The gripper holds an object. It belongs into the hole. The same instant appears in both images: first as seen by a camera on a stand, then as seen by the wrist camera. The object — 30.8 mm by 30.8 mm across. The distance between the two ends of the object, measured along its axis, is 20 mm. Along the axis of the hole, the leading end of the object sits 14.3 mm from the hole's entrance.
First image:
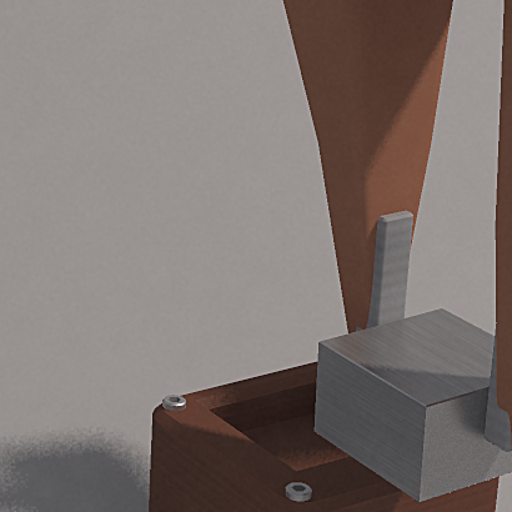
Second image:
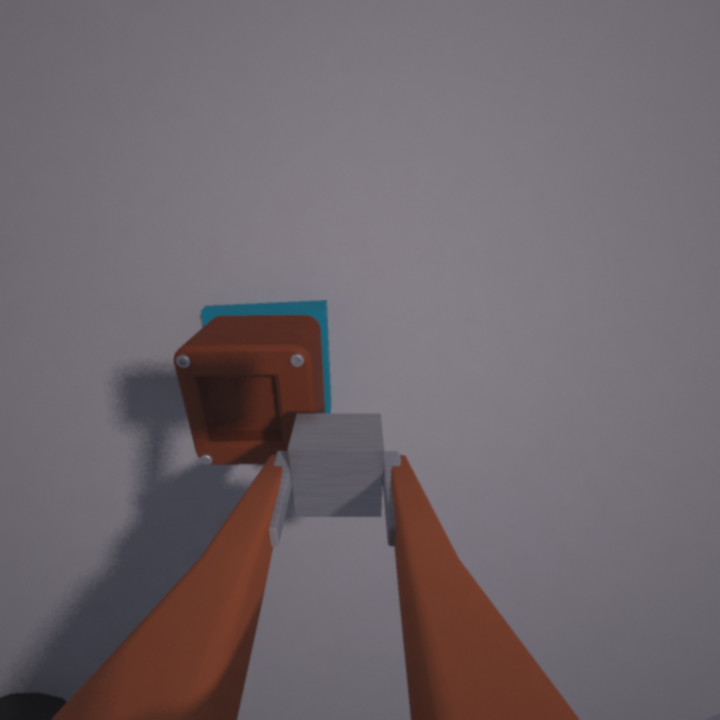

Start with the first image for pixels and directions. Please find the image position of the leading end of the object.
[427, 447]
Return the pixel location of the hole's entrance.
[311, 416]
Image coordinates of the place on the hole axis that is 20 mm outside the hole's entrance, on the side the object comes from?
[317, 333]
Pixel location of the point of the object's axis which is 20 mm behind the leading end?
[434, 354]
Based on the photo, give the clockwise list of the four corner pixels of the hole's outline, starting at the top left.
[207, 401], [323, 372], [418, 431], [298, 464]
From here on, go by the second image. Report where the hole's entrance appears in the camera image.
[239, 412]
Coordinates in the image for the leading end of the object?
[339, 446]
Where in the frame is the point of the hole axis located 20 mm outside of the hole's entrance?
[223, 443]
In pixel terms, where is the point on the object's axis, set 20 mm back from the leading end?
[337, 485]
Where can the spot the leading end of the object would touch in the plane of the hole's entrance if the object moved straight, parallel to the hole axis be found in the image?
[341, 424]
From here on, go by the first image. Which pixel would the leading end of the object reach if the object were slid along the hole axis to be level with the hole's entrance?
[421, 511]
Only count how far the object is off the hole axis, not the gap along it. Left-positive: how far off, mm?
-23.7 mm
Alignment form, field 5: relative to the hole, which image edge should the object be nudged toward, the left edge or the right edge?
Left edge
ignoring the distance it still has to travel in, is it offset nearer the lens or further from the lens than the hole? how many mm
nearer the lens, 35.5 mm
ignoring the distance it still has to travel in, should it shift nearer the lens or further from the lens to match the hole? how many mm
further from the lens, 35.5 mm
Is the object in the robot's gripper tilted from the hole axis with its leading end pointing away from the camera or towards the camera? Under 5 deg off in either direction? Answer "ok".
ok
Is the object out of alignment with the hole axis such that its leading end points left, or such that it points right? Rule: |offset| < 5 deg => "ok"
ok
